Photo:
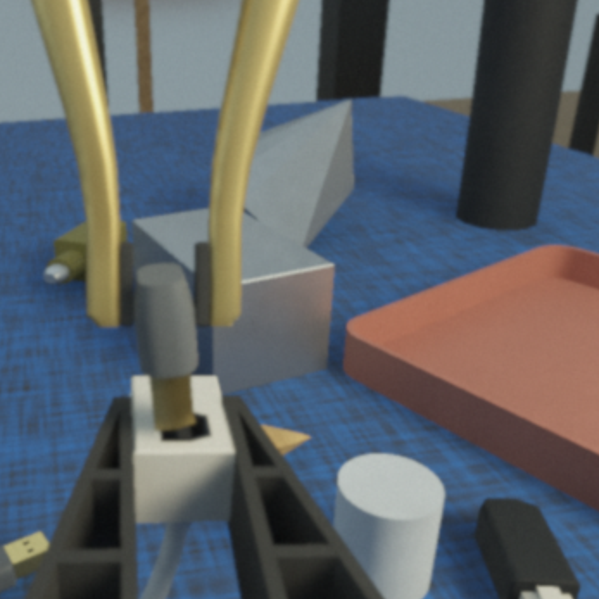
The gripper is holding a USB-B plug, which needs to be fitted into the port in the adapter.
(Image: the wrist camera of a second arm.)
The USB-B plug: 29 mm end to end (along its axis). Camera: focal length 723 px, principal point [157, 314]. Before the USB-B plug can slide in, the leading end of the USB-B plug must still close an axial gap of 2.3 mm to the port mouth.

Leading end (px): [173, 416]
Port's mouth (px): [184, 425]
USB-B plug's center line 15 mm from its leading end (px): [166, 347]
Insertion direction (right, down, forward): [-0.02, 0.91, 0.42]
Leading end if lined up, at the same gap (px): [185, 415]
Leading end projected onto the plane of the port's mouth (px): [173, 427]

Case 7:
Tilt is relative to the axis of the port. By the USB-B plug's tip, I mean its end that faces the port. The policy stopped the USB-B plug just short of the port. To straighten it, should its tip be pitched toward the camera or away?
Its tip should be pitched toward the camera.

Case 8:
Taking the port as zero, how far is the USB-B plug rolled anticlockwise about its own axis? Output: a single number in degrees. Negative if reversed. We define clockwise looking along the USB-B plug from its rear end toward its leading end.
0

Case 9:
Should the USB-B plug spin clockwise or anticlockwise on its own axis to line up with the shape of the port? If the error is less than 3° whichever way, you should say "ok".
ok

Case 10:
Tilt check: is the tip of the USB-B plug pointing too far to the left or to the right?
right

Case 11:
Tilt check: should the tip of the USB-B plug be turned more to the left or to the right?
left

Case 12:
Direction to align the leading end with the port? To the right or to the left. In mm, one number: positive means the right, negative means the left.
2.1

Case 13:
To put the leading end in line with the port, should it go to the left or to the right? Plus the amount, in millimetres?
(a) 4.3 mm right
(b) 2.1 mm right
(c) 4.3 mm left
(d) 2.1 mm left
b

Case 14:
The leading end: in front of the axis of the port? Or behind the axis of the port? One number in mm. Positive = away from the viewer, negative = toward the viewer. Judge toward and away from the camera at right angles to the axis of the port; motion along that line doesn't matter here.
-0.7

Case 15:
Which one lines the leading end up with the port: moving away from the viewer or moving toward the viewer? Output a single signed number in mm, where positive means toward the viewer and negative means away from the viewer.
-0.7
